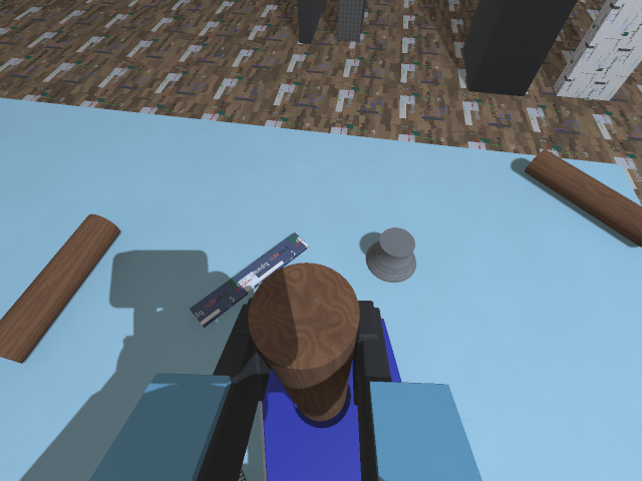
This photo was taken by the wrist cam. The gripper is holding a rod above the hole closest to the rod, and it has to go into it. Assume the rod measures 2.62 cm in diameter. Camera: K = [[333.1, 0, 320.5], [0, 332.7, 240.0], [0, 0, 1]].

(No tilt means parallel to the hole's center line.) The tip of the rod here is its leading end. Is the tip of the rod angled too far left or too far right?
Too far right
